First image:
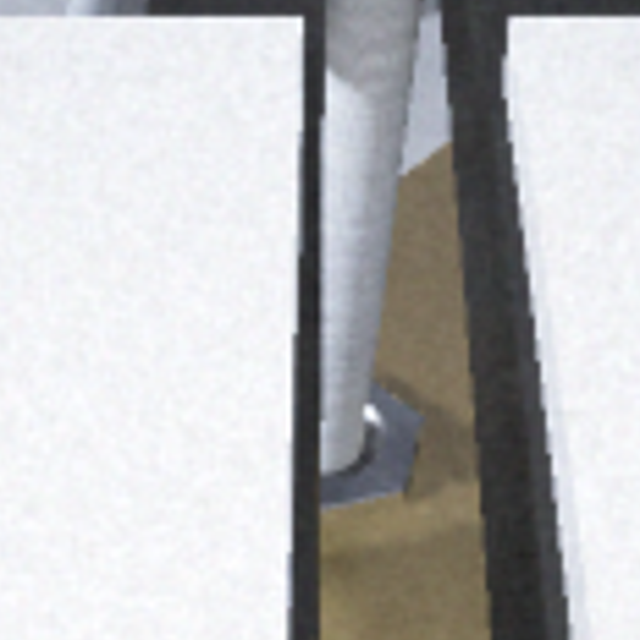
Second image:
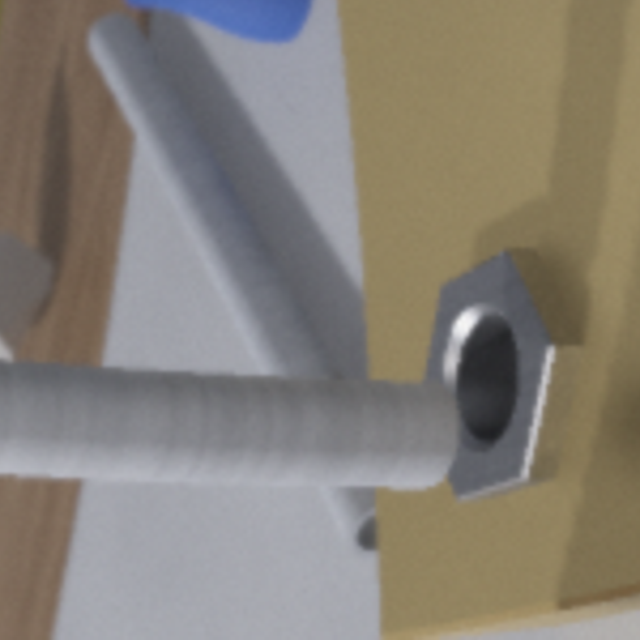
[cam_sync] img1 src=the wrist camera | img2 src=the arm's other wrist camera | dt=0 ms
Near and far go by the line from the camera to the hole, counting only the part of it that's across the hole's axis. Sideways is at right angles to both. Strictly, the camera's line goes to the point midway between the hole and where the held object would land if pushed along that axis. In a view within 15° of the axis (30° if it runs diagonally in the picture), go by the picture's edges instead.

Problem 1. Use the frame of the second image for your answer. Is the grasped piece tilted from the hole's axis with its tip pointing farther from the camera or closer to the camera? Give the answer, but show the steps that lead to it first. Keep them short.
If it were straight, the grasped piece would be seen about 60° from end-on
It's seen about 58° from end-on
Its tail end leans 60 - 58 = 2° closer to the camera, so its tip points farther from the camera
Answer: farther
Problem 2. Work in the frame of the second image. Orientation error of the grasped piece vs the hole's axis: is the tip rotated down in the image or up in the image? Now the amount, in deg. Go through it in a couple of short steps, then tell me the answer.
Tip at (430, 434)
30 mm back along its center line: (128, 424)
If it were straight, that would be at (120, 443)
The difference has a component of 19.3 px up in the image
At about 11.74 px/mm, that's 19.3 / 11.74 = 1.6 mm
Its tail end leans asin(1.6 / 30) = 3° that way, so its tip points down in the image
Answer: down, 3°
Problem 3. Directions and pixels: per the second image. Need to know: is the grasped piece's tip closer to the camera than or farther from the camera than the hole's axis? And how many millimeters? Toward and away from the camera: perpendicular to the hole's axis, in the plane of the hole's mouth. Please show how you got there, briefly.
The second image: tip at (430, 434), hole at (480, 377)
The first image: tip at (323, 441), hole at (332, 436)
Let g be the gap along the axis, d the offset away from the second image's camera, and s the offset downward in the second image
s ≈ 5.0 mm
In the second image it looks 4.4 mm out along the axis: 0.86 g + 0.52 d - 0.01 s = 4.4
In the first image it looks -1.0 mm across the axis (right is positive): -0.59 d - 0.8 s = -1.0
Solving: g = 8.2 mm, d = -5.1 mm
Answer: closer, 5.1 mm
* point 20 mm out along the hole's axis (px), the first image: (331, 335)
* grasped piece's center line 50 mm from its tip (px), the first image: (356, 139)
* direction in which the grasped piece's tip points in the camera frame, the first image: [-0.07, 0.83, 0.55]
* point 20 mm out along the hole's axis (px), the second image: (291, 384)
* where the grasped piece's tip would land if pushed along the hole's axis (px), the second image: (507, 430)
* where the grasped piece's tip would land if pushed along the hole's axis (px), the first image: (324, 480)
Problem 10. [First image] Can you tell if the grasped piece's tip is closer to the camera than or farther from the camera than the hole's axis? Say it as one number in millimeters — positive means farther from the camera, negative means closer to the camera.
-7.1
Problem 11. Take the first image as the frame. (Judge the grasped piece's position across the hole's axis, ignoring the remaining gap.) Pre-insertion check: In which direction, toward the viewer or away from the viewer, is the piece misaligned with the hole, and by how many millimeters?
Toward the viewer, 7.1 mm
